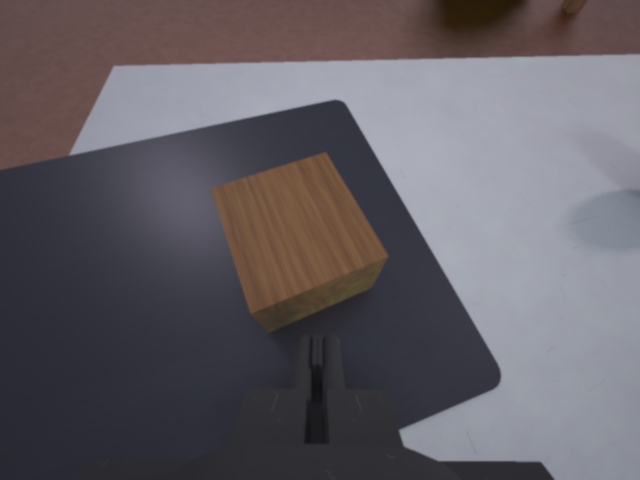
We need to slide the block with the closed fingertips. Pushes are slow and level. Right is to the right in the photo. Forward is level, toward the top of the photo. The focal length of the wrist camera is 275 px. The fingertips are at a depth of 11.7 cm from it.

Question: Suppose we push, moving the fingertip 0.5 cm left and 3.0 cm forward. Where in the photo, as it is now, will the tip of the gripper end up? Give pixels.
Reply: (306, 282)

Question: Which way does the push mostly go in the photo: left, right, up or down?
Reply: up

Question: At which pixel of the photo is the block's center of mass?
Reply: (297, 241)

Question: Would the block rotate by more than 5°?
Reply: No.
